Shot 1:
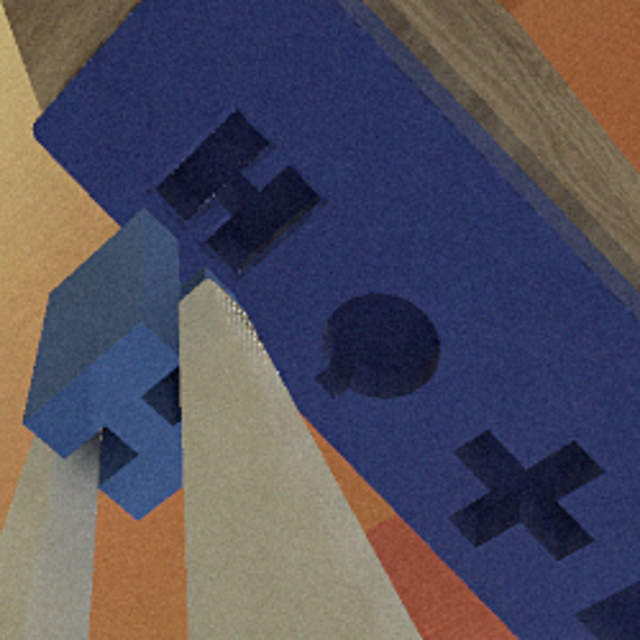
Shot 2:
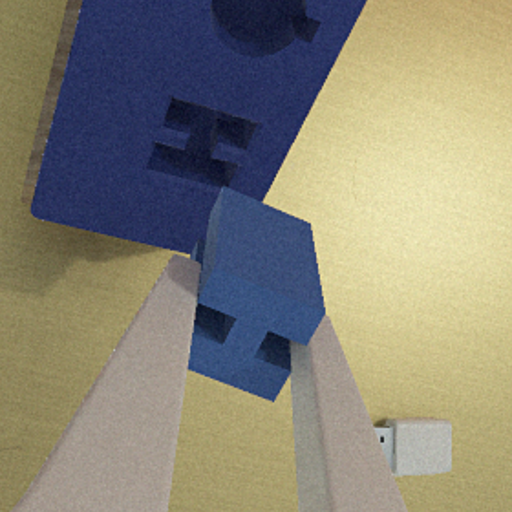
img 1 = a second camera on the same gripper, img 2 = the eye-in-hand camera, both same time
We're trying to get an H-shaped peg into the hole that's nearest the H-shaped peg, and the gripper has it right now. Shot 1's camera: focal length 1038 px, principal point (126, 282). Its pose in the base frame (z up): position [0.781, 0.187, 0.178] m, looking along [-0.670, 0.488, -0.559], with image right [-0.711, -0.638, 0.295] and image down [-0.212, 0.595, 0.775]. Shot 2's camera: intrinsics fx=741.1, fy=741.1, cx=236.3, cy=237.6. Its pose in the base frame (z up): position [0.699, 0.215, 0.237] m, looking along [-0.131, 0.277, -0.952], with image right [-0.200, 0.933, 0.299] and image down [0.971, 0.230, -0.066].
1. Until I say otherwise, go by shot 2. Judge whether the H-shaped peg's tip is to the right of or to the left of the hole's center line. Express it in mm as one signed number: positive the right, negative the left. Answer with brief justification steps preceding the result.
Leading end at (247, 244), hole at (200, 148)
Gap along the axis ≈ 28.0 mm
Pushed straight in, it lands at (239, 159)
Its miss has a component of 38.1 px to the right
Scale that way ≈ 4.47 px/mm
Offset = 38.1 / 4.47 = 8.5 mm
=> 8.5

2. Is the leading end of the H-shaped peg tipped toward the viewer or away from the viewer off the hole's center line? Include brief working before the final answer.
If it were straight, the H-shaped peg would be seen about 43° from end-on
It's seen about 26° from end-on
Its tail end leans 43 - 26 = 17° toward the viewer, so its leading end points away from the viewer
=> away

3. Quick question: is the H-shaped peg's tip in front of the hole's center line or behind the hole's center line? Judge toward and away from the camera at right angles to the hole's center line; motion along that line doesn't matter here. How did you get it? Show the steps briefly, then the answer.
Shot 2: leading end at (247, 244), hole at (200, 148)
Shot 1: leading end at (142, 294), hole at (234, 195)
Let g be the gap along the axis, d the offset away from shot 2's camera, and s the offset to the right in shot 2
s ≈ 8.5 mm
In shot 2 it looks 18.9 mm out along the axis: 0.58 g + 0.81 d - 0.04 s = 18.9
In shot 1 it looks -1.2 mm across the axis (right is positive): -0.96 d + 0.27 s = -1.2
Solving: g = 28.1 mm, d = 3.6 mm
=> behind

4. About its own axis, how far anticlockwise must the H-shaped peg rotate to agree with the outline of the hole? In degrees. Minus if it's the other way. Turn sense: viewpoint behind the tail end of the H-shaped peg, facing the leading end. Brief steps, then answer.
Across its leading end, its midline runs from (204, 226) to (290, 262)
Matched to the hole, that would run from (203, 228) to (291, 259)
So it's rolled about 3° clockwise
=> 3

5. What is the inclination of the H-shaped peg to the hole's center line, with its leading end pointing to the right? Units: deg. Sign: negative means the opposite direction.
4

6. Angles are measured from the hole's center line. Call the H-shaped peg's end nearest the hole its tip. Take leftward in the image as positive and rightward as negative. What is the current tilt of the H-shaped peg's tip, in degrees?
-4°

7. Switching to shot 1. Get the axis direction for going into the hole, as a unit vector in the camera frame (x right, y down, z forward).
[0.33, -0.36, 0.87]

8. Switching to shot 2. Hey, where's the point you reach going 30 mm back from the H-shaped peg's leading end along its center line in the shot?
(245, 324)

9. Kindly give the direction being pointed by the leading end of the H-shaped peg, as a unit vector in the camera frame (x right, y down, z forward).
[0.02, -0.42, 0.91]

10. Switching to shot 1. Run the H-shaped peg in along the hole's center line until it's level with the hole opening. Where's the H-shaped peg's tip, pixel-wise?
(196, 231)
